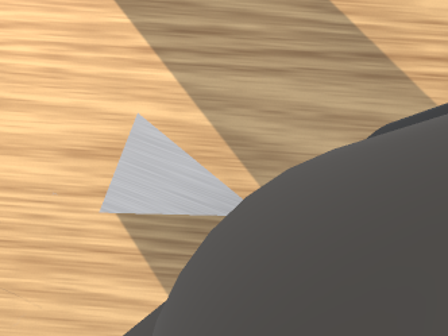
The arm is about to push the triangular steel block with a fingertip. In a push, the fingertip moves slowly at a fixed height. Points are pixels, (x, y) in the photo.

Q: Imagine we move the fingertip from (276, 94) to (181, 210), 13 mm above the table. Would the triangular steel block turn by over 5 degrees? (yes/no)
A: yes

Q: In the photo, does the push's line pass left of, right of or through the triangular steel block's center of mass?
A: Right of it

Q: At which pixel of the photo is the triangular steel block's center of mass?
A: (168, 181)

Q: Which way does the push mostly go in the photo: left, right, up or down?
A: down
